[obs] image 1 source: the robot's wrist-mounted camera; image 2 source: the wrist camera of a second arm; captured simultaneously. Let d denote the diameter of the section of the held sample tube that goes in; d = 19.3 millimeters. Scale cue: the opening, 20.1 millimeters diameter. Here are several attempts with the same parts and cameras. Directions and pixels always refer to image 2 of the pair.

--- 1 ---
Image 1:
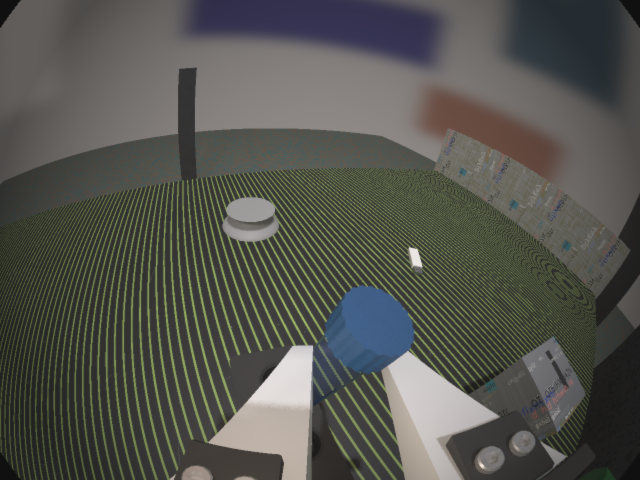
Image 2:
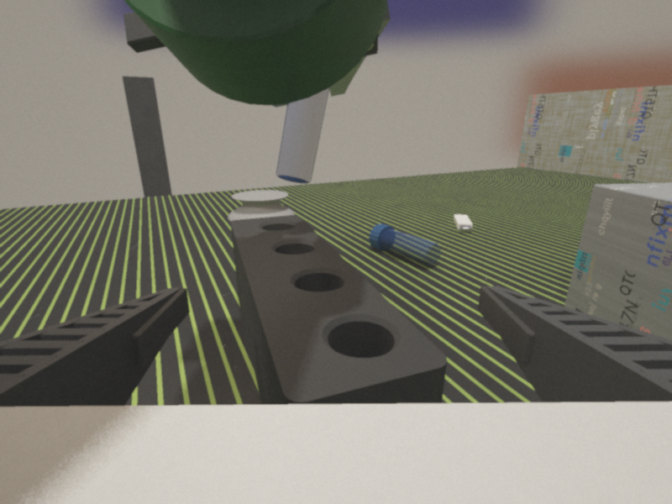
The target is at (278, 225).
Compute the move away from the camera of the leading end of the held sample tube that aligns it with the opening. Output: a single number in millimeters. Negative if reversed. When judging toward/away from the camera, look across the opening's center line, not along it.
16.3
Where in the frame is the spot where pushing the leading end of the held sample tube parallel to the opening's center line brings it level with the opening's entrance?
(295, 232)
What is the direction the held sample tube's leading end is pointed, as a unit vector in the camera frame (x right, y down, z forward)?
[-0.22, 0.92, 0.33]
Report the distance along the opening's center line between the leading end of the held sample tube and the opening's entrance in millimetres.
29.9 mm

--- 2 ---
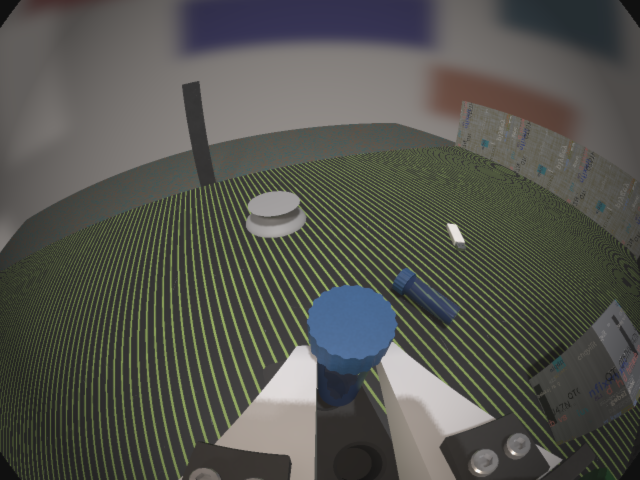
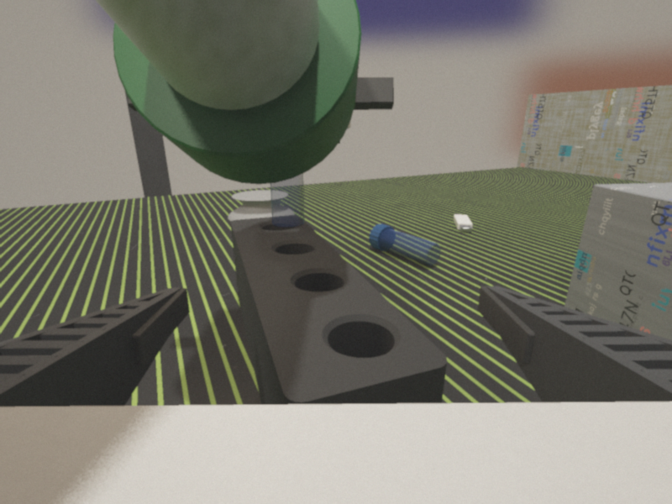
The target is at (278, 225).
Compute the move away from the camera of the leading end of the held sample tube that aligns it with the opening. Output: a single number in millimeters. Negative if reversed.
1.2
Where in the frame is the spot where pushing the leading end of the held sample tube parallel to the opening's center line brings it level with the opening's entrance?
(288, 225)
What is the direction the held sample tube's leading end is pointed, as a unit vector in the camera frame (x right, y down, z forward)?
[-0.01, 0.94, 0.35]
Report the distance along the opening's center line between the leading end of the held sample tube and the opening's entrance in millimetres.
0.9 mm

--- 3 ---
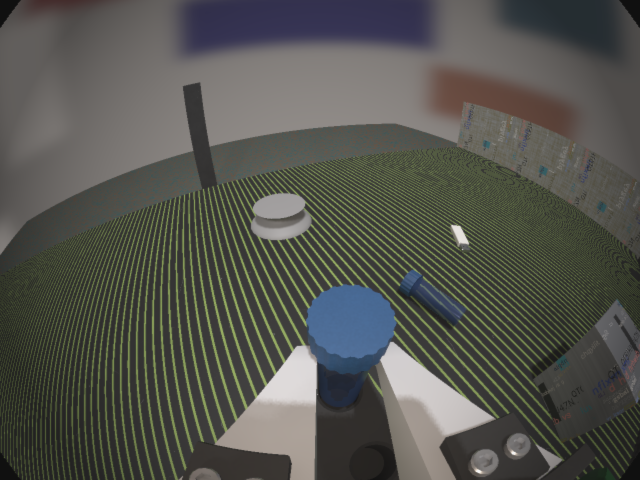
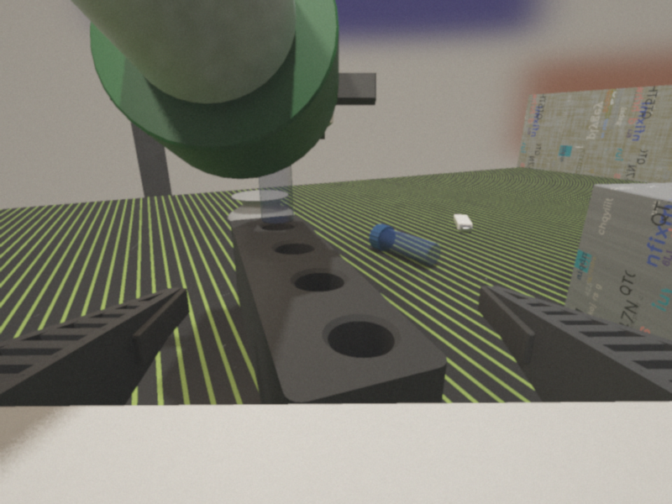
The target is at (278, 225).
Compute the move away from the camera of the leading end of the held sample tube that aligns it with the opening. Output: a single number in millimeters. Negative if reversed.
0.1
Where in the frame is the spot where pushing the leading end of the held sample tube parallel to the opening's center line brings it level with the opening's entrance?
(278, 225)
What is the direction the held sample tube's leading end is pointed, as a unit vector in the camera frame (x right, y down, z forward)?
[0.00, 0.94, 0.34]
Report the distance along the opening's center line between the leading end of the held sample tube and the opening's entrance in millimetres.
2.9 mm

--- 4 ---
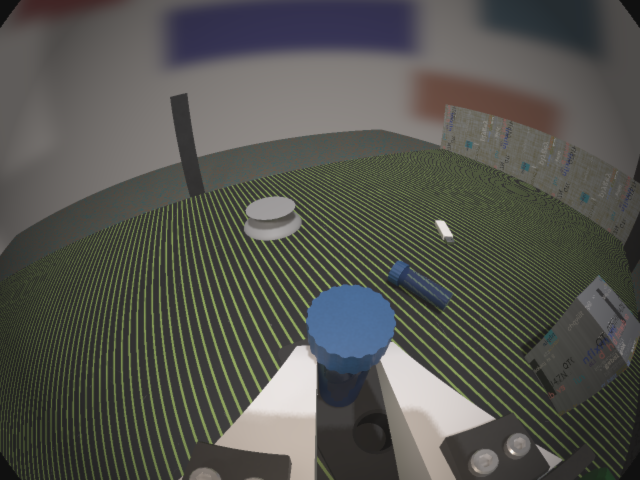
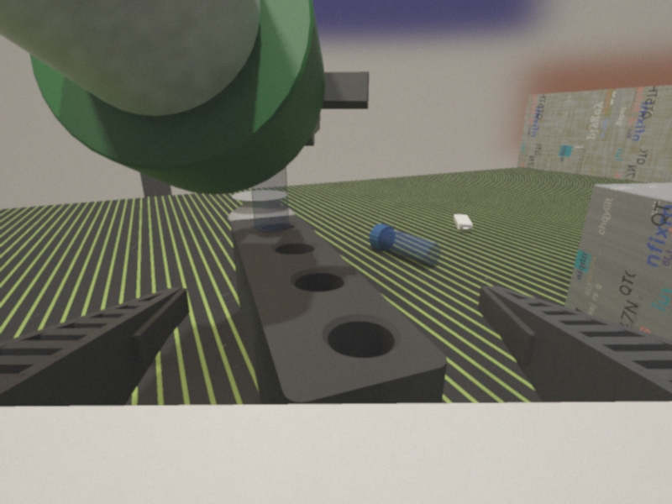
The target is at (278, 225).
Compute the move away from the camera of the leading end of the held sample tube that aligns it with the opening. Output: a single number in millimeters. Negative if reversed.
15.3
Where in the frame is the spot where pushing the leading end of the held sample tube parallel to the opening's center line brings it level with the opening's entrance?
(272, 232)
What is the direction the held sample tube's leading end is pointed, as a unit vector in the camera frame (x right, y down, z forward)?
[0.00, 0.93, 0.37]
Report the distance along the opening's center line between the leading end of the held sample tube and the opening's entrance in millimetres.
3.0 mm
